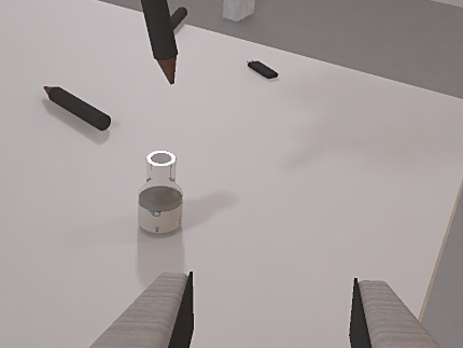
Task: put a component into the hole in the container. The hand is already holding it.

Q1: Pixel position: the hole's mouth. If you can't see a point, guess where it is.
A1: [161, 158]

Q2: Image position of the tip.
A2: [172, 83]

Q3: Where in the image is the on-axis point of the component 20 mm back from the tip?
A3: [164, 48]

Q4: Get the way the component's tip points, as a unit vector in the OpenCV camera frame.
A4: [0.14, 0.91, 0.38]

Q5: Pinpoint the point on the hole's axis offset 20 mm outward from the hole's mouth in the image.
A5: [161, 128]

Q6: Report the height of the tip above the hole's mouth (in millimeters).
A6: 45

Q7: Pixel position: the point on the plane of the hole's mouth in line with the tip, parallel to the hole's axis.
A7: [170, 152]

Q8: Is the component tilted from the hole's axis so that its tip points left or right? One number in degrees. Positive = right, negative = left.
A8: 13

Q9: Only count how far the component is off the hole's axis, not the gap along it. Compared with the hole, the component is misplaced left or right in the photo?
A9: Right

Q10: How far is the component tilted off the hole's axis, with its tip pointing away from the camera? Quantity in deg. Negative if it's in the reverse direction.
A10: -9

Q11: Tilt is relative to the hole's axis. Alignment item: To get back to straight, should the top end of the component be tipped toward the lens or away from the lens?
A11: The top end should be tipped 9° toward the lens.

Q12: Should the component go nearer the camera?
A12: Yes

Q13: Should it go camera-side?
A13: Yes.
